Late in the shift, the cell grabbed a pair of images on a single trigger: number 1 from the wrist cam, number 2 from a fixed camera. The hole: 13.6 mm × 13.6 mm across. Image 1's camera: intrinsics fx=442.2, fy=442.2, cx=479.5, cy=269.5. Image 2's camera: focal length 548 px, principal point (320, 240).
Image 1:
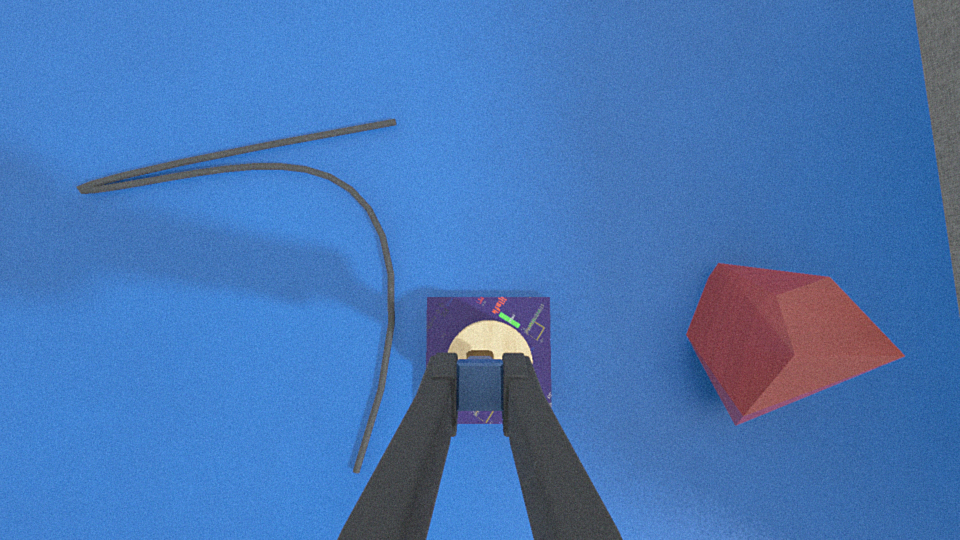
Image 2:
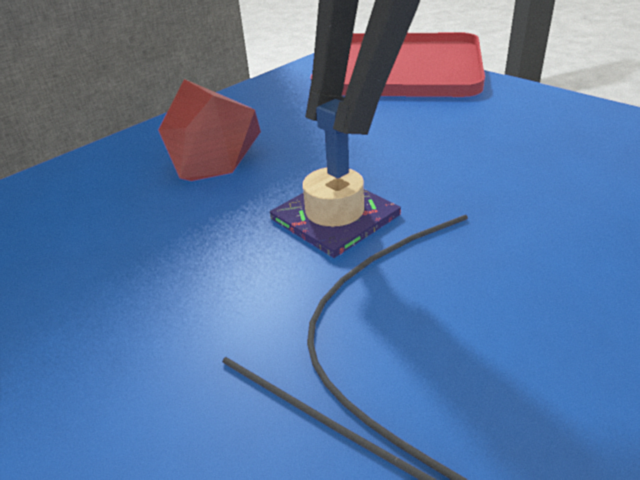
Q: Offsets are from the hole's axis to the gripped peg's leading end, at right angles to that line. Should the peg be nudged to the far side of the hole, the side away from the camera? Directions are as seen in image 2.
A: No

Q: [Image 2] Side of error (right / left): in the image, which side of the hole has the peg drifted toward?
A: Right

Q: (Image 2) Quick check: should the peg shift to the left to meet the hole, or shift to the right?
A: It should shift to the left.

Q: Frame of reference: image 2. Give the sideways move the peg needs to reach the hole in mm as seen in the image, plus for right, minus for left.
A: -0.8 mm
